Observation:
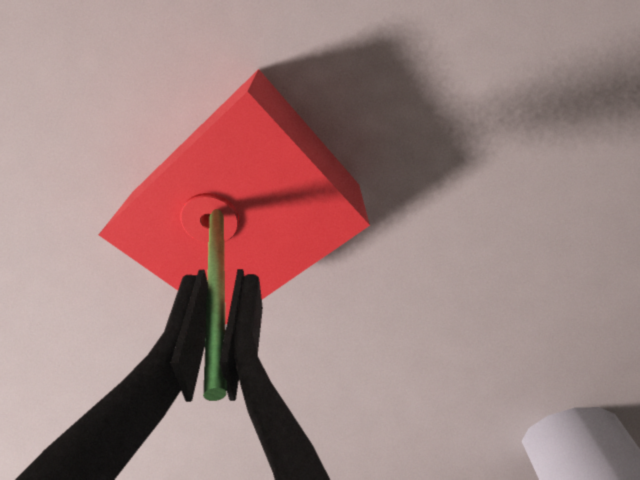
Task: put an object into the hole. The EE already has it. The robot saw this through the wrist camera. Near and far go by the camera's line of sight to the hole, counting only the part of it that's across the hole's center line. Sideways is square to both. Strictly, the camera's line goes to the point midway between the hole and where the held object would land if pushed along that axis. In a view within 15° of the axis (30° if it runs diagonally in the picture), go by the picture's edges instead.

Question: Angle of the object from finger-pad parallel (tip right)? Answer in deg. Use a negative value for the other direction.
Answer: -10

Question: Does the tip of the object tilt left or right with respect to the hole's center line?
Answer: Left

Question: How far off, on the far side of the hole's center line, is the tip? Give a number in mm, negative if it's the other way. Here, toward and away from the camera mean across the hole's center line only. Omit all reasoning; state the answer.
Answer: -4.4

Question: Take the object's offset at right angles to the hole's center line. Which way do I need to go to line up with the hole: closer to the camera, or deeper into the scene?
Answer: Deeper into the scene.

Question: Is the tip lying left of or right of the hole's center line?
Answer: Right

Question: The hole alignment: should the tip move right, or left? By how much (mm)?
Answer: Left, 1.2 mm

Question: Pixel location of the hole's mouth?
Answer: (209, 221)

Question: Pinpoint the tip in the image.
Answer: (216, 213)

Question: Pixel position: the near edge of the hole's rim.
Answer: (211, 214)

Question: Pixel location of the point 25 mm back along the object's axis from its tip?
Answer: (216, 262)

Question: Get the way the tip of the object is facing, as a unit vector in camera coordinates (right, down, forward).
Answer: [-0.20, -0.59, 0.78]

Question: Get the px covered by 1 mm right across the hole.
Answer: 3.1

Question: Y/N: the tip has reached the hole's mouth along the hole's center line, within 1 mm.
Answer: Yes

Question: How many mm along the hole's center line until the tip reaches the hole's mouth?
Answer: 0.4 mm

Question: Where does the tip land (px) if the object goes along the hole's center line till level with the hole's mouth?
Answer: (217, 212)

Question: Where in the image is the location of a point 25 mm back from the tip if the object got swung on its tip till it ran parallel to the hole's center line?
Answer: (199, 259)
